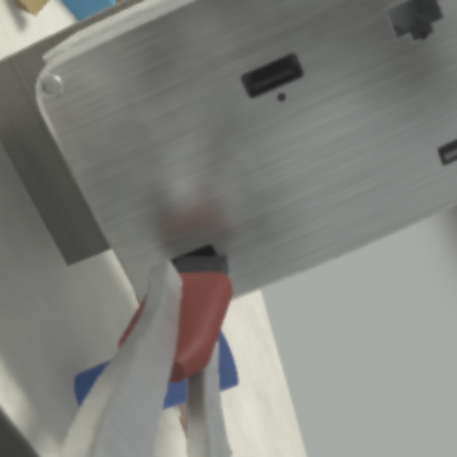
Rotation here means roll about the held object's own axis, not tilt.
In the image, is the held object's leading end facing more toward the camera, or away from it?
Away
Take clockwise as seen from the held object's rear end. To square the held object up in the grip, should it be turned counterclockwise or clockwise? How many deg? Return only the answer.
Counterclockwise, 19.3 degrees
